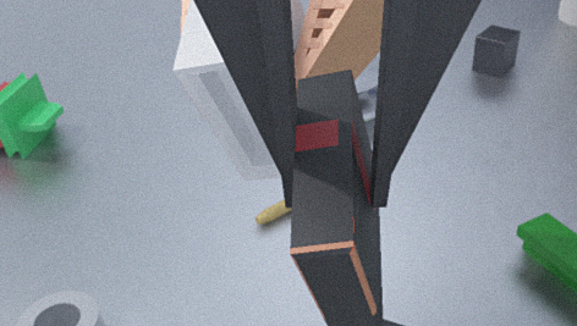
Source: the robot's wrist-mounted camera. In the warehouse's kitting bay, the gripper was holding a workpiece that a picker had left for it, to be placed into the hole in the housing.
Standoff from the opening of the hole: 7.8 mm
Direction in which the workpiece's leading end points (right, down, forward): [0.04, -0.87, 0.48]
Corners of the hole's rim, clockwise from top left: [196, 79], [245, 72], [294, 167], [252, 171]
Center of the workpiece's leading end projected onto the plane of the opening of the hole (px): [344, 104]
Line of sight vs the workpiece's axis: 47.0°
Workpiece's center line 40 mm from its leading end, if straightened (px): [327, 274]

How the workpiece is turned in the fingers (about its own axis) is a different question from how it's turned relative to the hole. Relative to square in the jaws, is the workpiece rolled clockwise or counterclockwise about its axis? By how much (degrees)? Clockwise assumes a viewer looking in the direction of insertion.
Counterclockwise, 12.4°
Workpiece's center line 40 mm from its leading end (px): [341, 268]
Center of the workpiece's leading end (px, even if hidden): [341, 129]

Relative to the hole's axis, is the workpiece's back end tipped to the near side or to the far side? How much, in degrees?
Near side, 4.7°

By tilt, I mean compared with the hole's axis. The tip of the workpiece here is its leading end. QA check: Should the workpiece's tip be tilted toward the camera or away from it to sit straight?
The tip should be tilted 4.7° toward the camera.

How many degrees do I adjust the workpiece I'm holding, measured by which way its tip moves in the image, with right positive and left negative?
3.8°

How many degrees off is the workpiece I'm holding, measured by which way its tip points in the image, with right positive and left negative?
-3.8°

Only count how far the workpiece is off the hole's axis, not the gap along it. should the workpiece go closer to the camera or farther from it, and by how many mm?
farther from the camera, 14.1 mm

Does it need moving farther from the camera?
Yes.
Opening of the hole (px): [249, 127]
